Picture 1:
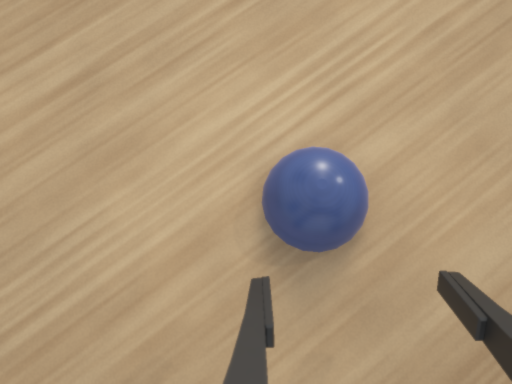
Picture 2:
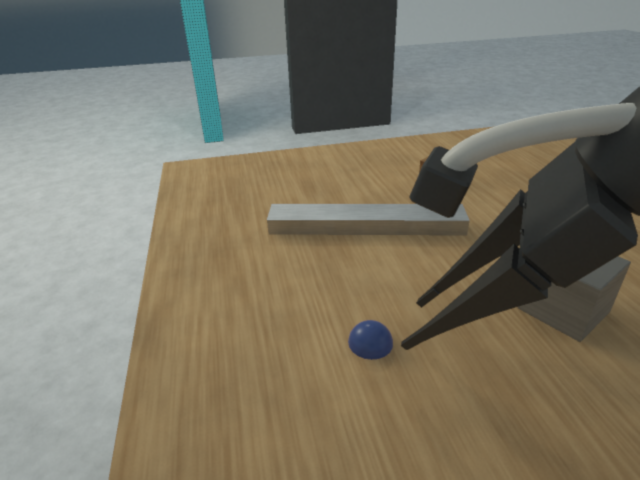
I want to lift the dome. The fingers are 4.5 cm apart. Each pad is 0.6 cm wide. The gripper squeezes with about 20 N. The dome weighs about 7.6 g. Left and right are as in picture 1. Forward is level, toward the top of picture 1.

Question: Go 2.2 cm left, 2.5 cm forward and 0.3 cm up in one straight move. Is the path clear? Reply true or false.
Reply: true
